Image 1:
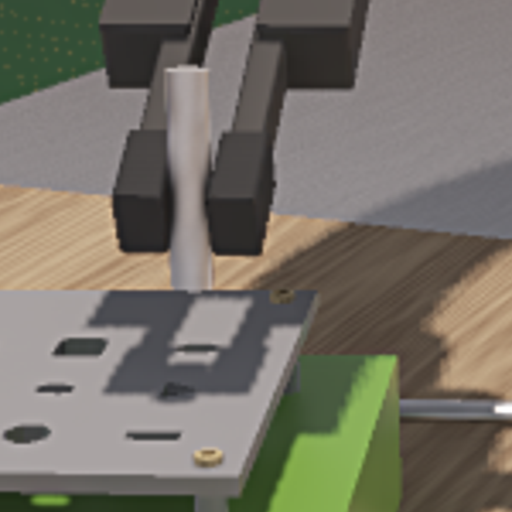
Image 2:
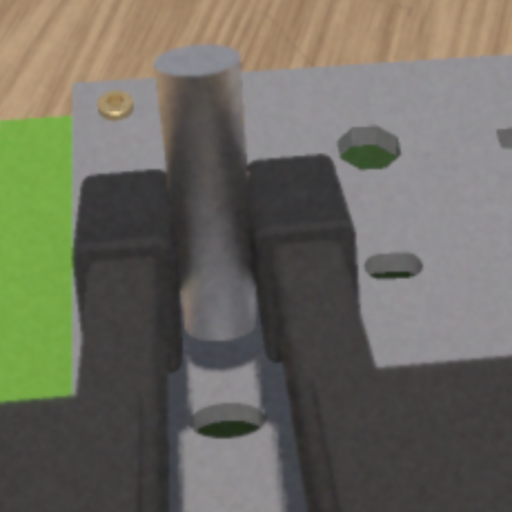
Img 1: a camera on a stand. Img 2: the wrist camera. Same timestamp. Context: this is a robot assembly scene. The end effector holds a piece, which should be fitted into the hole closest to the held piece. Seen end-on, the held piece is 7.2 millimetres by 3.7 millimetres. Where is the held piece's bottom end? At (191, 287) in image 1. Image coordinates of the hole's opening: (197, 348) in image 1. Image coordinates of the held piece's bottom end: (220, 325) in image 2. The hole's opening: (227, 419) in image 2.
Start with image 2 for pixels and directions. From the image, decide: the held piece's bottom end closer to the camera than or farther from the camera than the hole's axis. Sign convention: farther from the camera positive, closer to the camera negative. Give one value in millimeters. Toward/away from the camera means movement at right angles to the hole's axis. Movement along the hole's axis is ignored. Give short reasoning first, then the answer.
Image 2: tip at (220, 325), hole at (227, 419)
Image 1: tip at (191, 287), hole at (197, 348)
Let g be the gap along the axis, d the offset away from image 2's camera, and s the offset to the right in image 2
s ≈ -0.3 mm
In image 2 it looks 9.2 mm out along the axis: 0.58 g + 0.81 d = 9.2
In image 1 it looks 10.0 mm out along the axis: 0.94 g - 0.33 d + 0.08 s = 10.0
Solving: g = 11.7 mm, d = 3.0 mm
Final answer: 3.0

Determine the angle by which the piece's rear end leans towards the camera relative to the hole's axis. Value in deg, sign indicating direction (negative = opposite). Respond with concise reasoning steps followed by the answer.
Tip at (220, 325)
30 mm back along its center line: (202, 114)
If it were straight, that would be at (212, 103)
The difference has a component of 10.4 px closer to the camera
At about 7.88 px/mm, that's 10.4 / 7.88 = 1.3 mm
Its rear end leans asin(1.3 / 30) = 2° that way, so its tip points farther from the camera
Final answer: 2

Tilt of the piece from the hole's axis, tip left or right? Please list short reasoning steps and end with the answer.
Tip at (220, 325)
30 mm back along its center line: (202, 114)
If it were straight, that would be at (212, 103)
The difference has a component of 10.6 px left
At about 11.64 px/mm, that's 10.6 / 11.64 = 0.9 mm
Its rear end leans asin(0.9 / 30) = 2° that way, so its tip points right
Final answer: right

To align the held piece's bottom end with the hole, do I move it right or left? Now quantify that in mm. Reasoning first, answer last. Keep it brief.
Tip at (220, 325), hole at (227, 419)
Gap along the axis ≈ 11.8 mm
Pushed straight in, it lands at (223, 396)
Its miss has a component of 2.9 px left
Scale that way ≈ 9.58 px/mm
Offset = 2.9 / 9.58 = 0.3 mm
Final answer: right, 0.3 mm
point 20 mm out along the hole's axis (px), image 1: (190, 234)
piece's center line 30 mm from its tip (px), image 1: (188, 109)
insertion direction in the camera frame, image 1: [0.09, 0.91, 0.41]
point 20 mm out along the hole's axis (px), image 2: (222, 293)
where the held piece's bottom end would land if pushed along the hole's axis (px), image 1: (195, 354)
